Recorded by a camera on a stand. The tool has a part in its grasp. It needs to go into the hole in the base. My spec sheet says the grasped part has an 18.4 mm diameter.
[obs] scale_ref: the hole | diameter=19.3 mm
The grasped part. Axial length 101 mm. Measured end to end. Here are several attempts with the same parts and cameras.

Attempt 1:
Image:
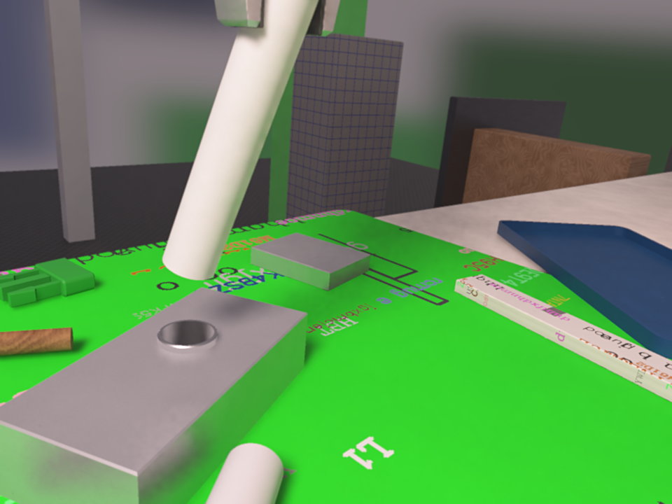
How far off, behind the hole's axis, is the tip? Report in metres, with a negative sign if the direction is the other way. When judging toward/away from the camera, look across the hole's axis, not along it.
-0.0048
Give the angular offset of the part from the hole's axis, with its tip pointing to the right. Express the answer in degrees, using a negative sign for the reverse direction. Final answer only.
-17
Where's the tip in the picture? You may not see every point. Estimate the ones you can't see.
x=189, y=265
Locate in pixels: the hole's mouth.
x=187, y=332
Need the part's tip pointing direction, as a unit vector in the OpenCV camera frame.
[-0.40, 0.84, 0.37]

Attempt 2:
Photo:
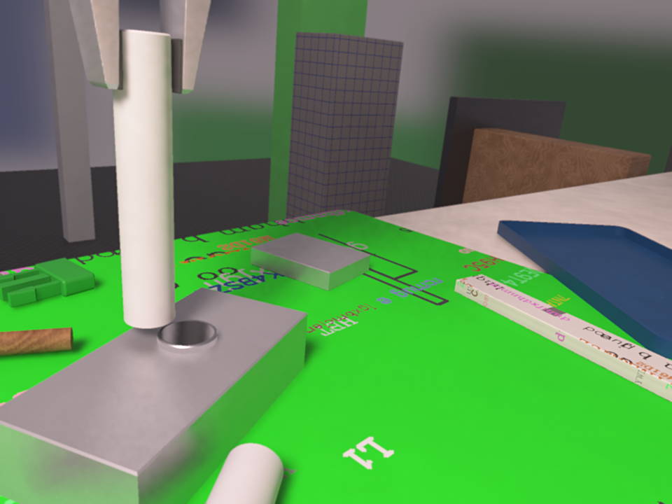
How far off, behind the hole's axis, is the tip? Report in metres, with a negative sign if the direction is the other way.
0.0082
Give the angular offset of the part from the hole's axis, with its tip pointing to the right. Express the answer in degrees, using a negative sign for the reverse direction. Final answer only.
0
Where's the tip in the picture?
x=150, y=317
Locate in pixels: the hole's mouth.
x=187, y=332
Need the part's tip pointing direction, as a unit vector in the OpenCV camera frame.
[-0.08, 0.94, 0.33]

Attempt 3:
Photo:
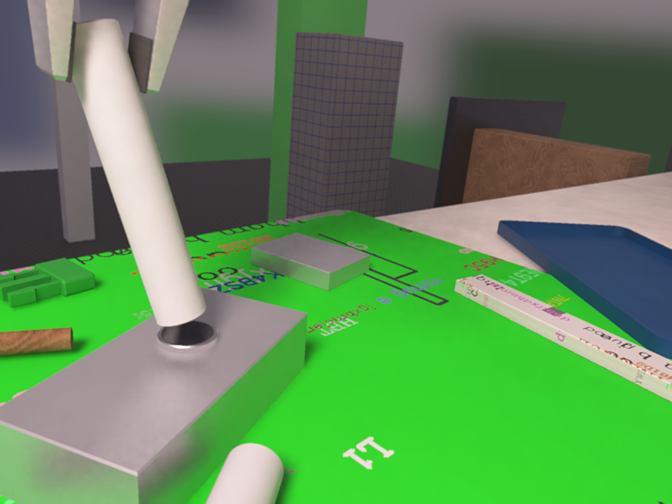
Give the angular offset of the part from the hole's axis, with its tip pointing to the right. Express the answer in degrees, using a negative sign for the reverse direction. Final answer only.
16
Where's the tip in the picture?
x=181, y=314
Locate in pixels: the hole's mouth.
x=187, y=332
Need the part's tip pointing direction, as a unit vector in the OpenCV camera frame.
[0.20, 0.93, 0.32]

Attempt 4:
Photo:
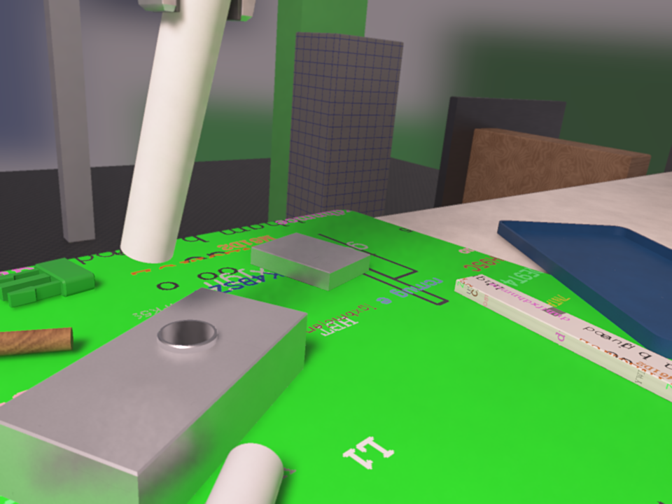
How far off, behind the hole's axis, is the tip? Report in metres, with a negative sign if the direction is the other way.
0.0100
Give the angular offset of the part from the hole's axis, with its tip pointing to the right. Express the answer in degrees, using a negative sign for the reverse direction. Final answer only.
-11
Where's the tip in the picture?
x=147, y=249
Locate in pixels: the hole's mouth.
x=187, y=332
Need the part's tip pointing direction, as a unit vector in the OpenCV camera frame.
[-0.32, 0.85, 0.41]

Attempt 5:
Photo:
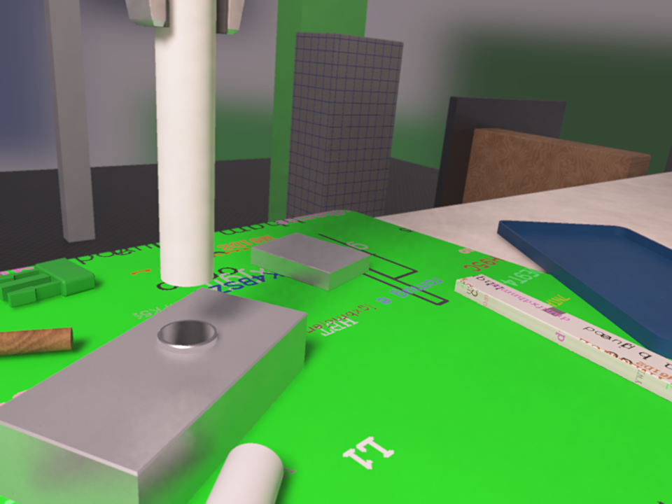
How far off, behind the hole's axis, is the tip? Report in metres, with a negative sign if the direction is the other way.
0.0000
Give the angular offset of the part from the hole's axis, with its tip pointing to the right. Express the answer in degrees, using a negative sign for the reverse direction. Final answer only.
0
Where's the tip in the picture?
x=187, y=276
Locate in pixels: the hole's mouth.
x=187, y=332
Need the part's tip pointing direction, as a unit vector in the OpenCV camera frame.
[-0.08, 0.94, 0.33]

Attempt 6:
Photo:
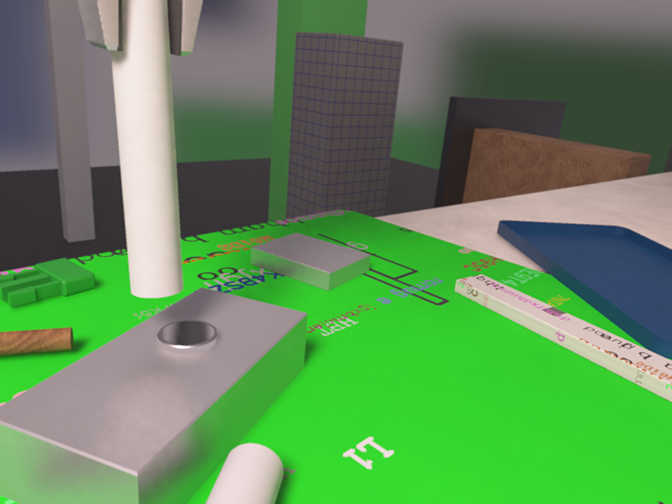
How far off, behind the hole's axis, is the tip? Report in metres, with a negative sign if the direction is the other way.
0.0054
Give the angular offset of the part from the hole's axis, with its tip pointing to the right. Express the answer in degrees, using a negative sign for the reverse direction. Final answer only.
2
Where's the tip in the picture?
x=157, y=289
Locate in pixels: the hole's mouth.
x=187, y=332
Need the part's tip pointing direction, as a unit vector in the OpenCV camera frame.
[-0.02, 0.96, 0.27]

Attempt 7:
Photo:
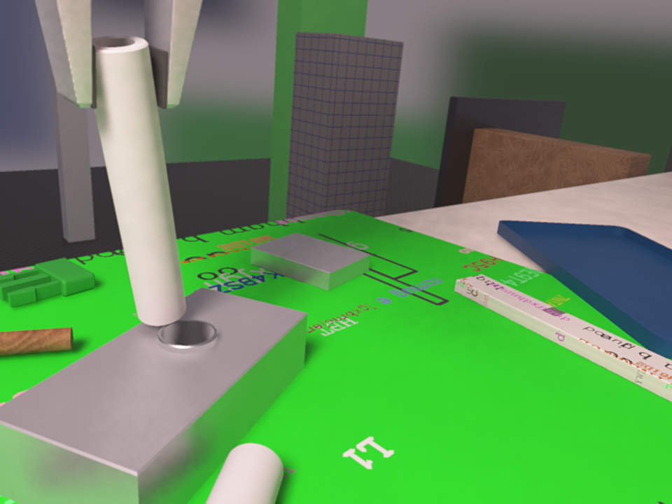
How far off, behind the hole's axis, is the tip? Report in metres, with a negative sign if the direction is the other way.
0.0150
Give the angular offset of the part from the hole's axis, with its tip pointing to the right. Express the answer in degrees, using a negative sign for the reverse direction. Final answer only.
6
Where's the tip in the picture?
x=162, y=310
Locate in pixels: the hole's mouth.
x=187, y=332
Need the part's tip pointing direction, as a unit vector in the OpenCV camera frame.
[-0.04, 0.83, 0.56]

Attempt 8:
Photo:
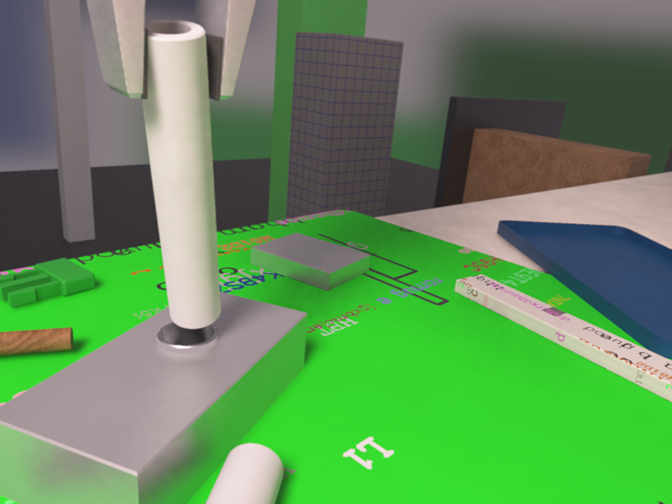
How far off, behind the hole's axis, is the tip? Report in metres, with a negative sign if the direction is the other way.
0.0006
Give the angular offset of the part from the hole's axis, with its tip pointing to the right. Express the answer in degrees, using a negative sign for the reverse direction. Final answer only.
4
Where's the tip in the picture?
x=195, y=311
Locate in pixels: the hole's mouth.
x=187, y=332
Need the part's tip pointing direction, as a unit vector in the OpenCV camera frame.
[-0.09, 0.80, 0.60]
